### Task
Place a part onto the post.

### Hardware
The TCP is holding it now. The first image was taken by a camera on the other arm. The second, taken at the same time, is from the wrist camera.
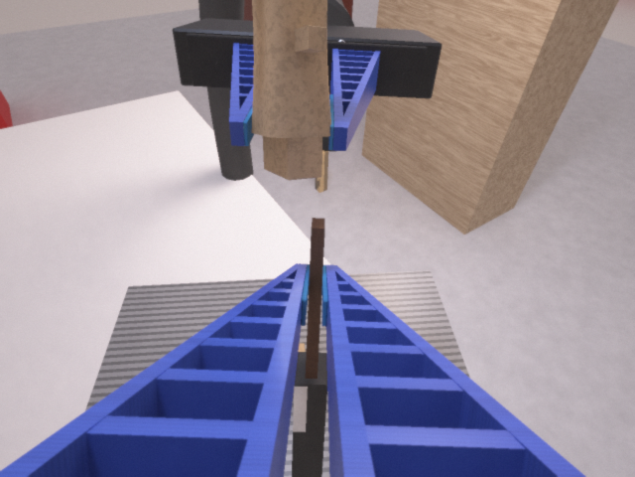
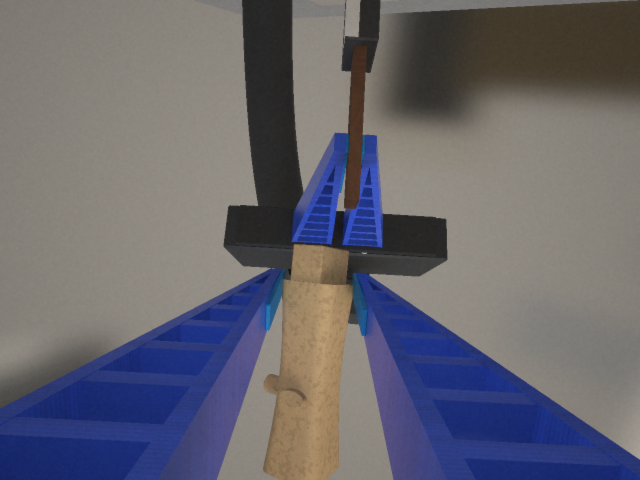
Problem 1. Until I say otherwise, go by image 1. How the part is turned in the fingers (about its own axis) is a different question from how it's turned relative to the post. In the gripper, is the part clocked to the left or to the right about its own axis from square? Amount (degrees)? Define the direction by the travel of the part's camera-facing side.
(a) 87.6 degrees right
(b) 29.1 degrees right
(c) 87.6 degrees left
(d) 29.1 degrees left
b

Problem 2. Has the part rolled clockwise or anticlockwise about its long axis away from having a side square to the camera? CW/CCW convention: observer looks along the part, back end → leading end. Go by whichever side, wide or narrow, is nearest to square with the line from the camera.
anticlockwise

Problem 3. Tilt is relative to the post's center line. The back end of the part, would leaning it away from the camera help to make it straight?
Yes

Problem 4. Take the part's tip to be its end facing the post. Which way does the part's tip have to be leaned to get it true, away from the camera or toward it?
Toward

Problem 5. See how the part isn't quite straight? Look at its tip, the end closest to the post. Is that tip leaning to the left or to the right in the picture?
Right

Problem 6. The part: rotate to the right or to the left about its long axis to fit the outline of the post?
left

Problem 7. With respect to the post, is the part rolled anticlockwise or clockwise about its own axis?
anticlockwise
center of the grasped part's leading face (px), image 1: [291, 173]
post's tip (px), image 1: [318, 222]
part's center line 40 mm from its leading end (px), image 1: [289, 22]
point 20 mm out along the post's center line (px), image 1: [321, 158]
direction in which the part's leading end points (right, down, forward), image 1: [-0.02, 0.93, 0.36]
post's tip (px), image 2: [351, 204]
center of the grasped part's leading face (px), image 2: [322, 247]
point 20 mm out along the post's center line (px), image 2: [348, 263]
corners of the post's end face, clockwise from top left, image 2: [346, 199], [359, 200], [355, 209], [343, 208]
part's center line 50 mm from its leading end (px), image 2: [308, 400]
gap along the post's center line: 15.2 mm
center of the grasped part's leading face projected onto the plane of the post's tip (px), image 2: [325, 203]
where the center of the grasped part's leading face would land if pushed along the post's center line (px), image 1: [290, 221]
